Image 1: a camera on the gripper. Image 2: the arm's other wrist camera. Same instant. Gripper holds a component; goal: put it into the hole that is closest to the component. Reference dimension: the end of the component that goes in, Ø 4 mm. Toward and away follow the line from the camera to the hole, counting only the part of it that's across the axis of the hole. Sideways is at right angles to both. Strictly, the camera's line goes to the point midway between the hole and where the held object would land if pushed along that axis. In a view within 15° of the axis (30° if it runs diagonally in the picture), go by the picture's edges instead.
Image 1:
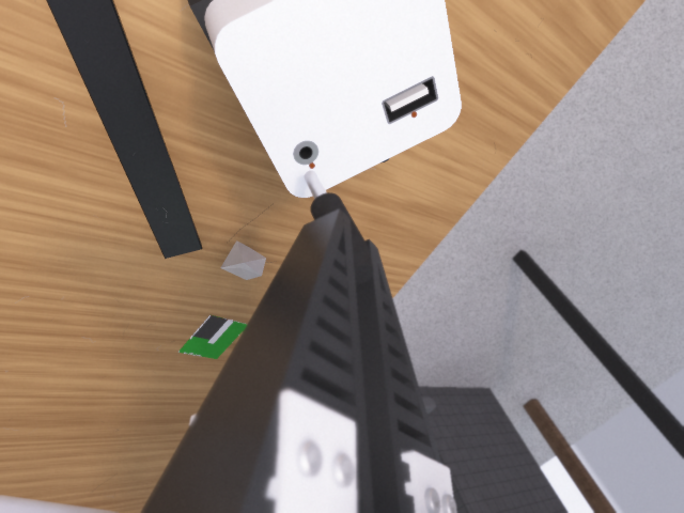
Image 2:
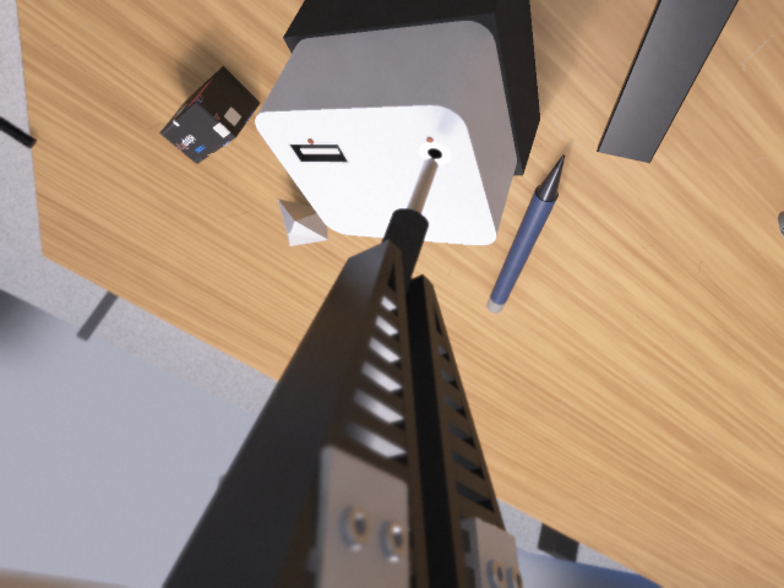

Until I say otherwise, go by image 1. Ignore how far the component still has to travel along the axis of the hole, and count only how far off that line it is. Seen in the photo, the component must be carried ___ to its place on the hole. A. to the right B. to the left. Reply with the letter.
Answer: A
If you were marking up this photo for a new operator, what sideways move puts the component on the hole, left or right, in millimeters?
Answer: Right, 2.2 mm
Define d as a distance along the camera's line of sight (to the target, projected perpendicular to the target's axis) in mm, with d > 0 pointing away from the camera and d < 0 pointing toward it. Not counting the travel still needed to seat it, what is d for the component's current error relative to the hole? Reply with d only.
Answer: 3.7
